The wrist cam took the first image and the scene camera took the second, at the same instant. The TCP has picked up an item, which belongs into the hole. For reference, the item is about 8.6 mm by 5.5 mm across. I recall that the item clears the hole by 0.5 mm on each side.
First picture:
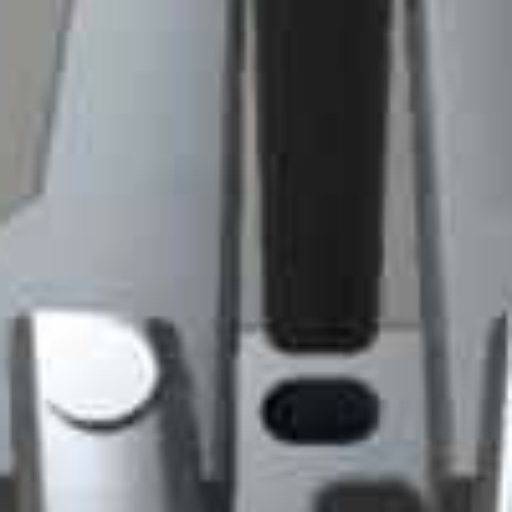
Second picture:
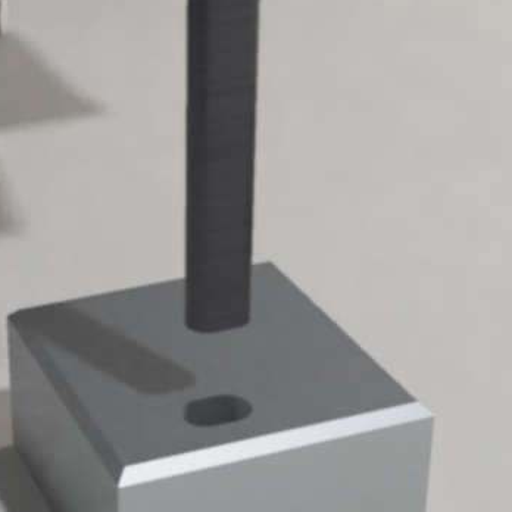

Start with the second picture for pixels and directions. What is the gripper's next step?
It's lined up and straight, so guide it straight in.
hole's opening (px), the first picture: [320, 410]
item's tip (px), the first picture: [321, 325]
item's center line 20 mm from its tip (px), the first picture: [322, 174]
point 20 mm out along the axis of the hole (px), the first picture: [321, 280]
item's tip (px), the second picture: [217, 320]
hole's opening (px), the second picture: [216, 410]
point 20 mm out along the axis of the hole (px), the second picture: [218, 274]
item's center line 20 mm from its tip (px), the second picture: [220, 175]
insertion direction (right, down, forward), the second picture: [0.05, 0.90, 0.43]
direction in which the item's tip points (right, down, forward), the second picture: [0.05, 0.90, 0.44]
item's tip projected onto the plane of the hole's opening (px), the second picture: [216, 410]
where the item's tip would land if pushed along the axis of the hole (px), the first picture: [320, 411]

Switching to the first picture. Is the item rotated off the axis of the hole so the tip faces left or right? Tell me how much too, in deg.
0 degrees
